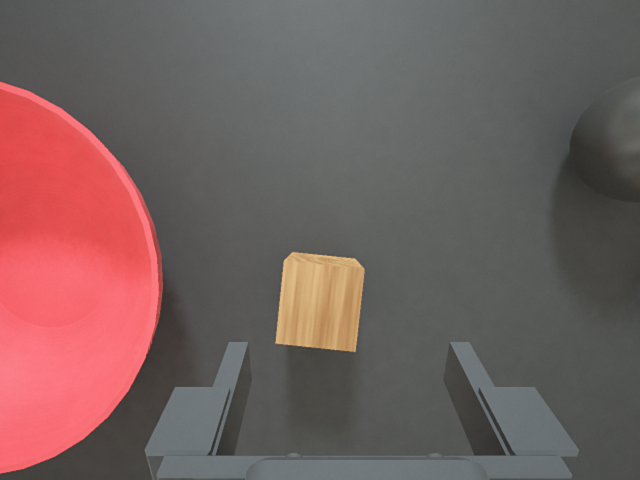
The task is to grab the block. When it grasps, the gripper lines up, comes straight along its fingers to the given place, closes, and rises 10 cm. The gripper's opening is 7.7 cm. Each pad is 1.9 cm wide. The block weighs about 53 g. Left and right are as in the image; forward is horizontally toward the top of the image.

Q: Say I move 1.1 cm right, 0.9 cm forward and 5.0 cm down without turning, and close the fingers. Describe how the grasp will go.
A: A finger hits the block on the way in.
